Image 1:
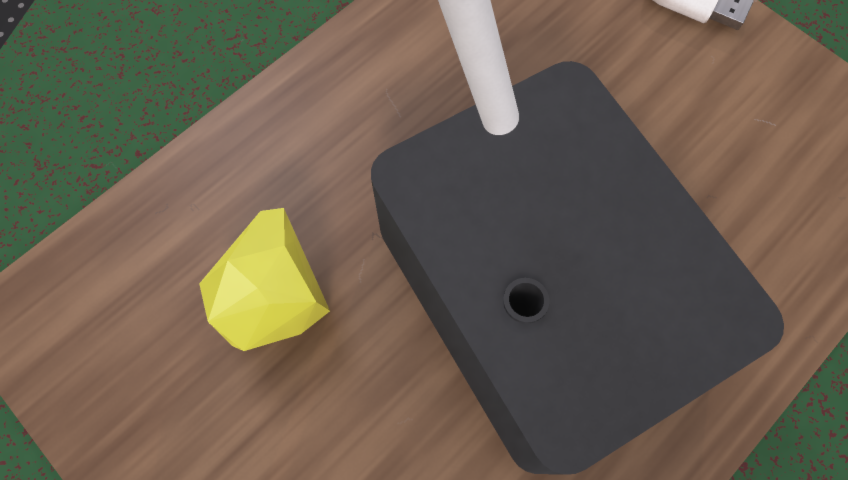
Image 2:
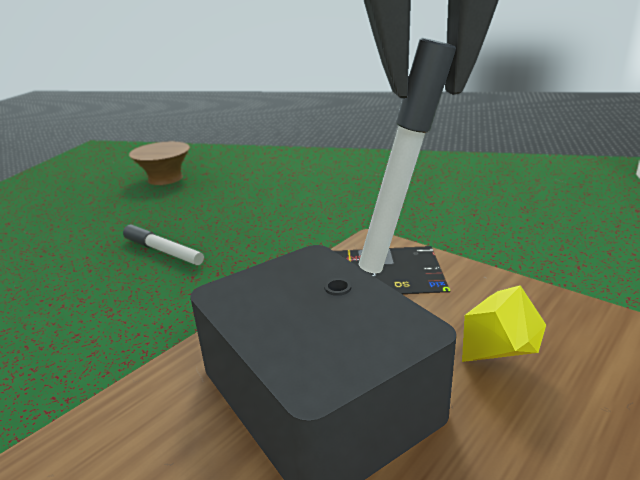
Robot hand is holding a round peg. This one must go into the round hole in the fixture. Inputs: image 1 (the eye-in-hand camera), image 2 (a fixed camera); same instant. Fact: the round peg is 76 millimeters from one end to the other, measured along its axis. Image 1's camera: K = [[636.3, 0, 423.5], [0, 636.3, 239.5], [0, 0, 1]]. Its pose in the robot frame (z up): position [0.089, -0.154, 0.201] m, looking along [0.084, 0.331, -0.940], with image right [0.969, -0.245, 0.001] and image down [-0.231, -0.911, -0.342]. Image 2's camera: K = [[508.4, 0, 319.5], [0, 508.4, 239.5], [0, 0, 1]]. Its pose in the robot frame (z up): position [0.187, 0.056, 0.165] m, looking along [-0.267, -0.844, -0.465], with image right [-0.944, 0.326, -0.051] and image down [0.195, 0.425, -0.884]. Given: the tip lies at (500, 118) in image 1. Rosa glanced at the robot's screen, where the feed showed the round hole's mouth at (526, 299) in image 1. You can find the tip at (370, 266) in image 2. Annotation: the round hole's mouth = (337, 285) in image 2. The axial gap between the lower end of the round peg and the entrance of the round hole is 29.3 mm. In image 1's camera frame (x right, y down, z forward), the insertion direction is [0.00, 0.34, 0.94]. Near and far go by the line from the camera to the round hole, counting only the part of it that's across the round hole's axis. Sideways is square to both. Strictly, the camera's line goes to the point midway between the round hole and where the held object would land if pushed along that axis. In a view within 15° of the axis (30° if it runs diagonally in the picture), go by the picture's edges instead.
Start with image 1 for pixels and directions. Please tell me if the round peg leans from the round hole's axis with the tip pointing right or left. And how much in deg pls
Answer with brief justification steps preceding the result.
Tip at (500, 118)
30 mm back along its center line: (475, 37)
If it were straight, that would be at (519, 34)
The difference has a component of 39.8 px left
At about 5.35 px/mm, that's 39.8 / 5.35 = 7.4 mm
Its tail end leans asin(7.4 / 30) = 14° that way, so its tip points right
So: right, 14 degrees

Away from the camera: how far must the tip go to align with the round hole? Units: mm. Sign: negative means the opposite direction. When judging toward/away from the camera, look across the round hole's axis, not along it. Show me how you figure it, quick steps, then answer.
Image 1: tip at (500, 118), round hole at (526, 299)
Image 2: tip at (370, 266), round hole at (337, 285)
Let g be the gap along the axis, d the offset away from image 1's camera, and s the offset to the right in image 1
s ≈ -20.2 mm
In image 1 it looks 32.6 mm out along the axis: 0.3 g + 0.93 d + 0.2 s = 32.6
In image 2 it looks 6.1 mm out along the axis: 0.84 g - 0.52 d + 0.14 s = 6.1
Solving: g = 29.2 mm, d = 30.0 mm
So: -30.0

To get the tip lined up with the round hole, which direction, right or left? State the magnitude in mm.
right, 20.2 mm
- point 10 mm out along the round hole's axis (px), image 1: (532, 289)
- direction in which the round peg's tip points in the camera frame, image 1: [0.26, 0.33, 0.91]
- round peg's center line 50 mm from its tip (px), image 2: (412, 128)
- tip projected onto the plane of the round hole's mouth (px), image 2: (370, 333)
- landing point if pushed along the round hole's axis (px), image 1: (488, 174)
